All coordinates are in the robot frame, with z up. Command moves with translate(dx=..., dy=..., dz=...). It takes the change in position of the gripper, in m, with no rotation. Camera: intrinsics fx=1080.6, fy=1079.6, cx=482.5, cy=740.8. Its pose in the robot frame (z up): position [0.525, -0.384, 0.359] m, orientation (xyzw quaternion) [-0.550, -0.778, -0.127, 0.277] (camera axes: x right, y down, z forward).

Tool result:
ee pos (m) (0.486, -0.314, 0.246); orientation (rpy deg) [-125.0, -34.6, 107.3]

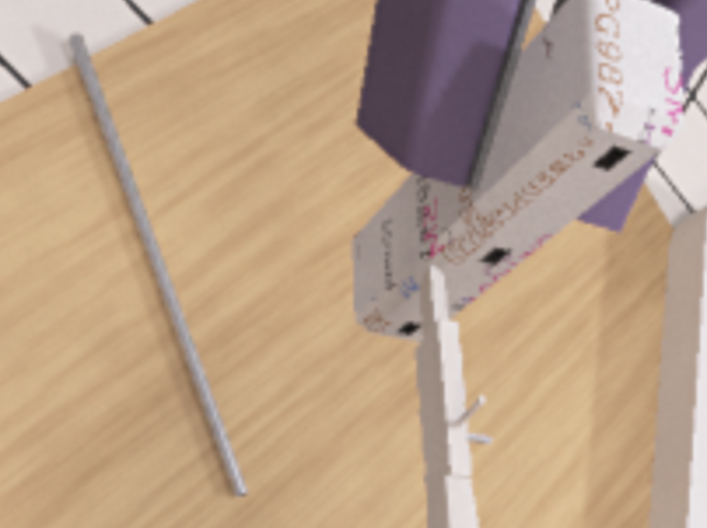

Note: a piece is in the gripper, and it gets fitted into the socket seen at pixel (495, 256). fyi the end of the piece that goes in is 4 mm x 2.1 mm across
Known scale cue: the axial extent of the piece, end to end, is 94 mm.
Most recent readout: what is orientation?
[-125.0, -34.6, 107.3]

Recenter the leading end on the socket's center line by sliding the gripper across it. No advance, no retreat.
translate(dx=-0.004, dy=0.010, dz=0.001)
